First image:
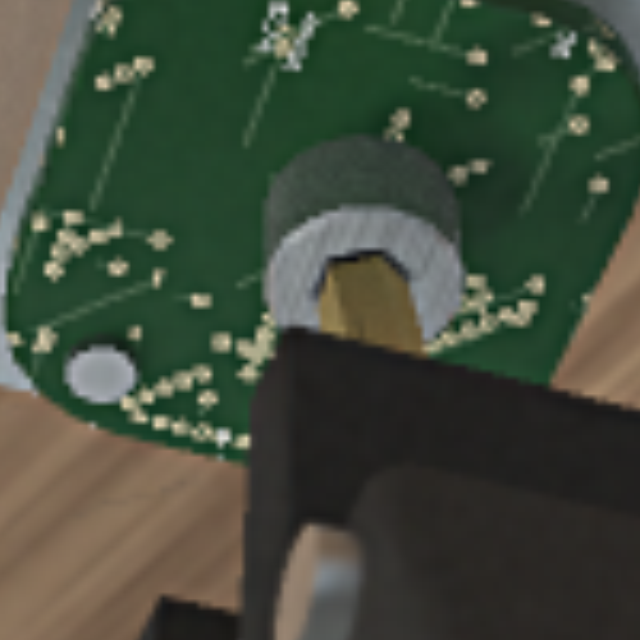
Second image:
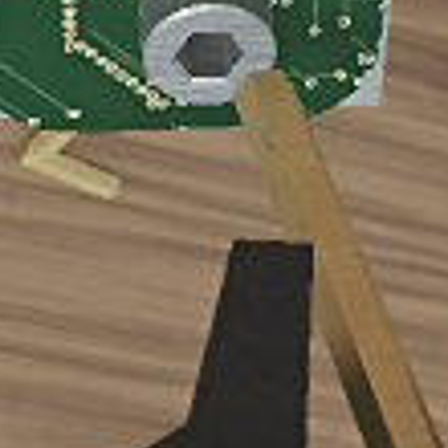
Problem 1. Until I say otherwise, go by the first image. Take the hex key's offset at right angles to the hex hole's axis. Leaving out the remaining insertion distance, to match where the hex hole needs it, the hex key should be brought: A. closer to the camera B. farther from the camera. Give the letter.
B

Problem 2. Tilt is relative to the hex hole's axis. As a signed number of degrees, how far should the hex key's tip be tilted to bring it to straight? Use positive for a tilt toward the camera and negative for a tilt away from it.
+9°
